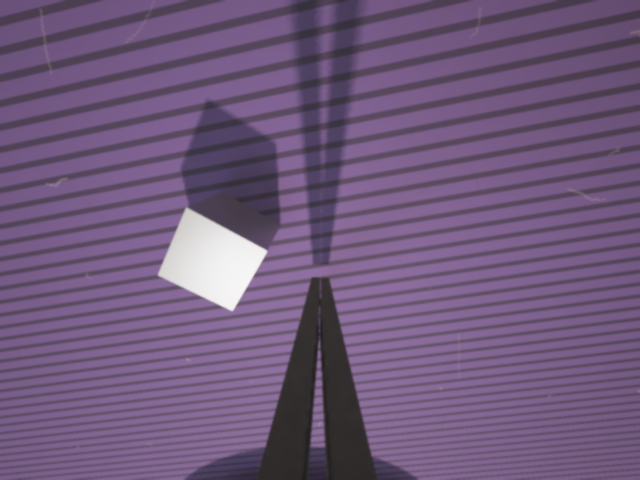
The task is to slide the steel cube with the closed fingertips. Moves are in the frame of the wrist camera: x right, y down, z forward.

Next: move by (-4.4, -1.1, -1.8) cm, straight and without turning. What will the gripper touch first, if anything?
The steel cube

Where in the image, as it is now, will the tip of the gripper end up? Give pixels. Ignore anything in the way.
(217, 277)
